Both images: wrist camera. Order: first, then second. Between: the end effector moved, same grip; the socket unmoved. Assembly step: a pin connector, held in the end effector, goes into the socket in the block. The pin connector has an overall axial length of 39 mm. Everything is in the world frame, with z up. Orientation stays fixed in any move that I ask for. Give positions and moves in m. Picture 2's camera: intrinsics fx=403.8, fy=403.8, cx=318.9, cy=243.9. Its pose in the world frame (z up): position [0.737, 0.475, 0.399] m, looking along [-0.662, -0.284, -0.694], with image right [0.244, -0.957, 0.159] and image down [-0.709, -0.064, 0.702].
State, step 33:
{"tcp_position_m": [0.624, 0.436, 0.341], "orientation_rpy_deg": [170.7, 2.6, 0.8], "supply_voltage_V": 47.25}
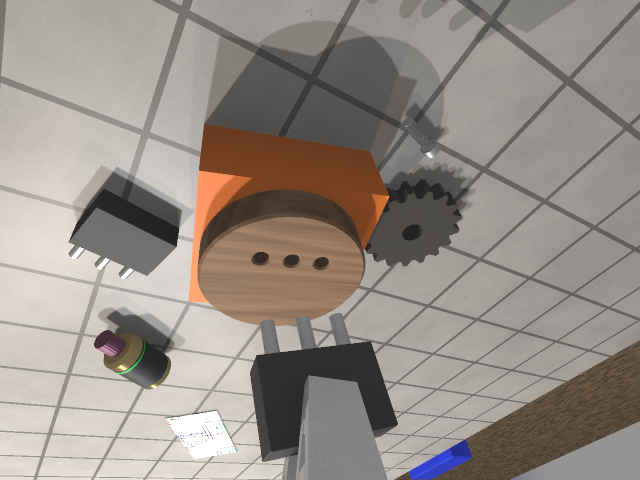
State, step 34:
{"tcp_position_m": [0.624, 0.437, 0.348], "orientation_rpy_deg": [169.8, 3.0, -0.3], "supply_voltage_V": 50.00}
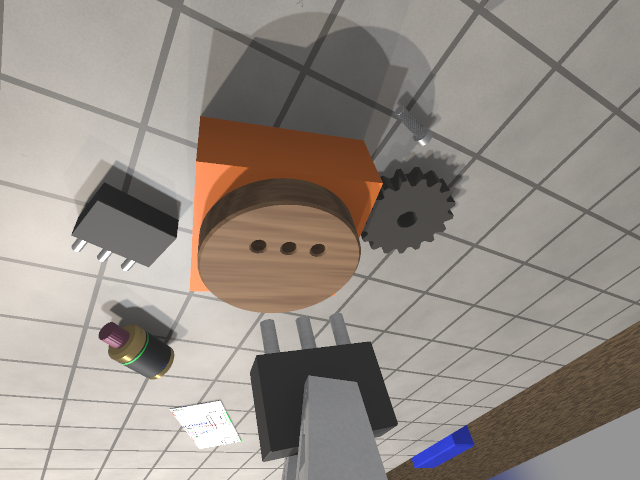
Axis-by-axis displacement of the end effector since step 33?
[0.000, 0.001, 0.007]
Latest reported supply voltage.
50.00 V
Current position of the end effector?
[0.624, 0.437, 0.348]
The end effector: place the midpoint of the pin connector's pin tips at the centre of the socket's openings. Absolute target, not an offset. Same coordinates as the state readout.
[0.623, 0.437, 0.313]
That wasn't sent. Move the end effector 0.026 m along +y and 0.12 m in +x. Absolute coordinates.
[0.744, 0.463, 0.348]
